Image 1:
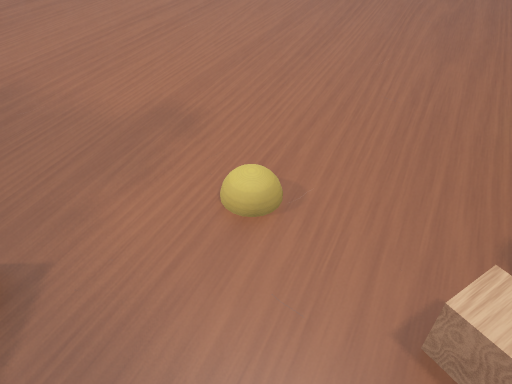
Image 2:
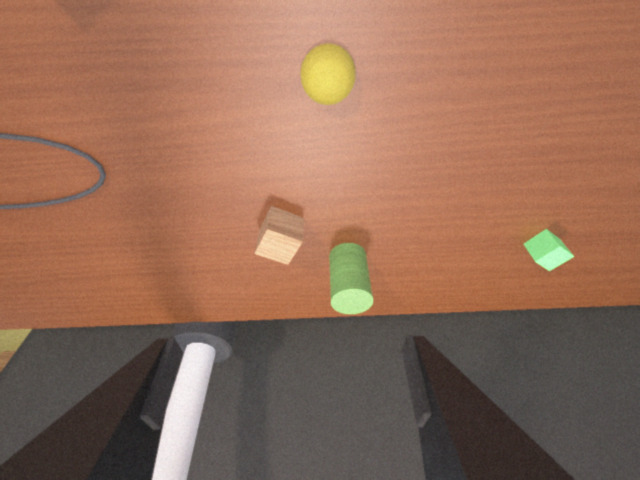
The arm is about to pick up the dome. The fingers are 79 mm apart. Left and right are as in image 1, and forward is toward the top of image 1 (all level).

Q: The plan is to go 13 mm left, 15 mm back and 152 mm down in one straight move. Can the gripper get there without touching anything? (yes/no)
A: yes
